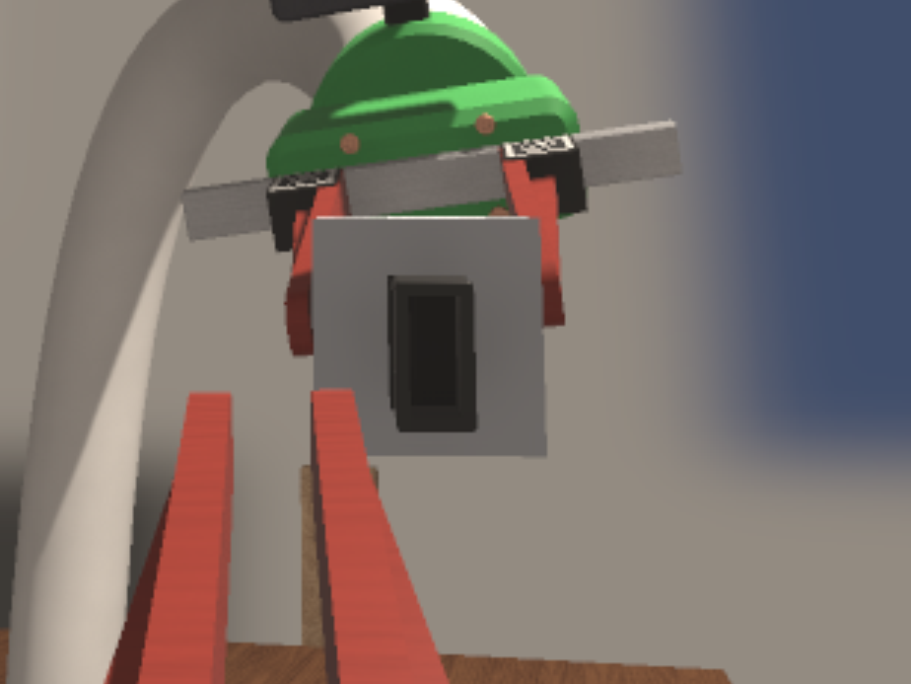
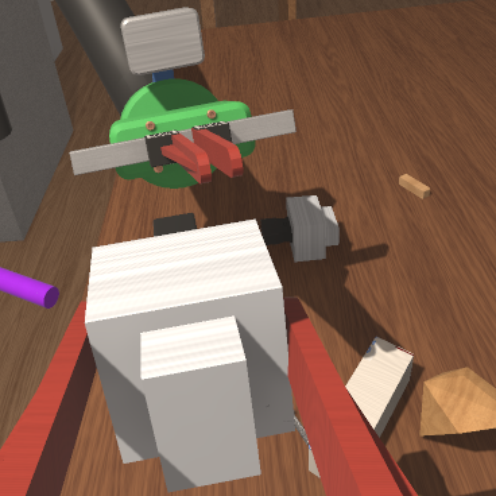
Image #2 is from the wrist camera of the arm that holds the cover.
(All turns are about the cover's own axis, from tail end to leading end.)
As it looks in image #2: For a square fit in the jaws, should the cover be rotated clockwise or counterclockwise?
clockwise
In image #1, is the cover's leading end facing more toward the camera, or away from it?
toward
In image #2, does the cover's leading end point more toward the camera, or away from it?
away
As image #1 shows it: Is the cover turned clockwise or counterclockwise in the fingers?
clockwise
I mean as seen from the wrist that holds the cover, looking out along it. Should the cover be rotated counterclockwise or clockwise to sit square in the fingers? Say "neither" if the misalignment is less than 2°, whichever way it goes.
clockwise
